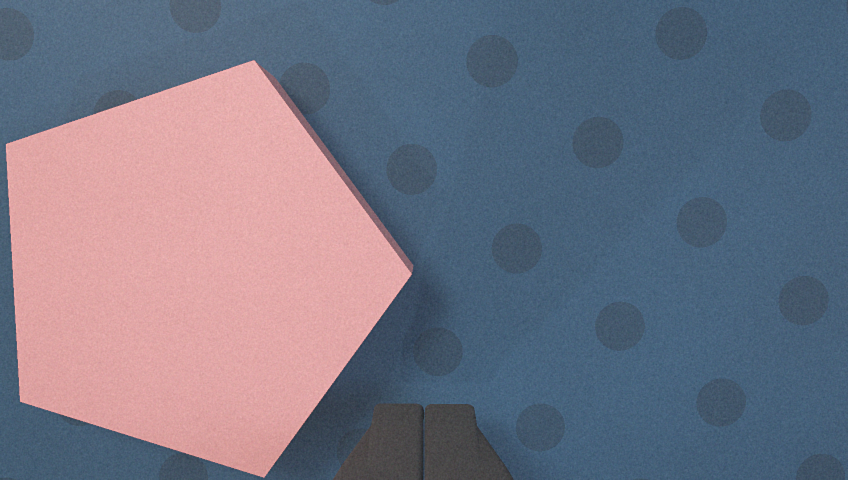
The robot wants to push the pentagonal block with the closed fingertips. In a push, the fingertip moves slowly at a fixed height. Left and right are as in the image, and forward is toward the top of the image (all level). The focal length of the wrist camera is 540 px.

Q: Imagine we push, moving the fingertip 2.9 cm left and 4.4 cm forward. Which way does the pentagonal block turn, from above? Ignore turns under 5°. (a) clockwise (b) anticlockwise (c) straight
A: b

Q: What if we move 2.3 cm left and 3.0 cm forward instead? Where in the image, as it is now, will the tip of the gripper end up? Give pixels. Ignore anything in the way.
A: [312, 282]

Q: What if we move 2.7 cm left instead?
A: [299, 423]

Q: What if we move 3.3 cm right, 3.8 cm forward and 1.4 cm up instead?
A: [606, 249]
